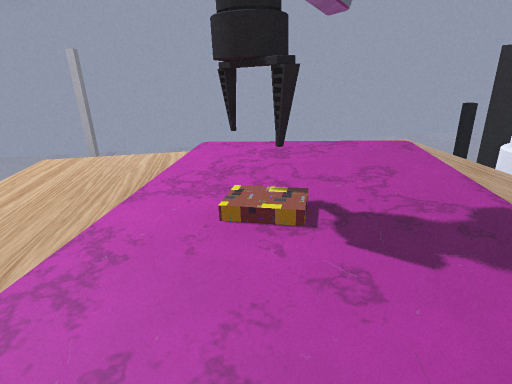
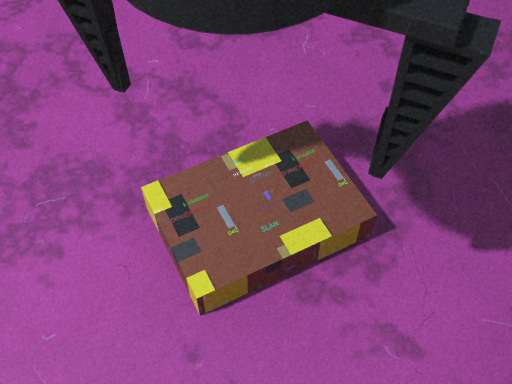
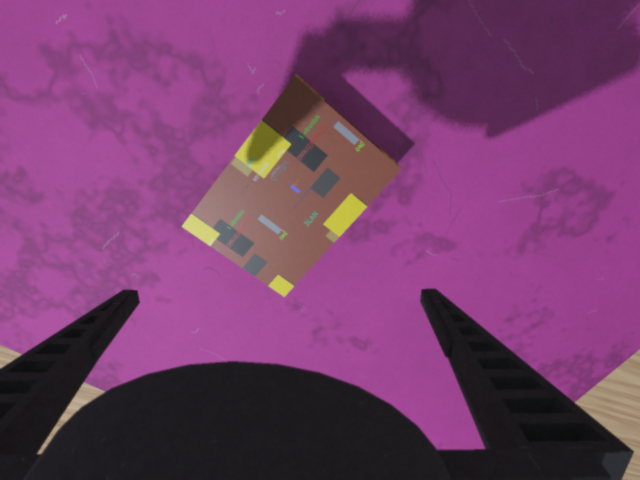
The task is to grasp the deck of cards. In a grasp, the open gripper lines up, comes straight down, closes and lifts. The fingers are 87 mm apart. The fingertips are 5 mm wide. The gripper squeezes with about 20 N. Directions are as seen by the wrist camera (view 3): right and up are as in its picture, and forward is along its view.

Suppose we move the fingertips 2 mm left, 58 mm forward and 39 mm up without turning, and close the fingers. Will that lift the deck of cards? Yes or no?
Yes

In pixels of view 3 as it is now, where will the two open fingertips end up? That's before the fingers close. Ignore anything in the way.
(192, 192) and (384, 192)

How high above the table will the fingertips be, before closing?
9 mm

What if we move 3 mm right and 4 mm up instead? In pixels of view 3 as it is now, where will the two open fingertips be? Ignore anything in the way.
(149, 284) and (430, 283)

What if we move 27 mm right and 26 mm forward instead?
(243, 286) and (475, 285)

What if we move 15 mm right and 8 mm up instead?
(188, 271) and (468, 270)

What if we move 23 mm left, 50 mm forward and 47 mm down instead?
(138, 388) and (338, 387)

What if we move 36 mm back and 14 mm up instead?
(63, 257) and (461, 256)

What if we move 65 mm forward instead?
(201, 276) and (386, 276)
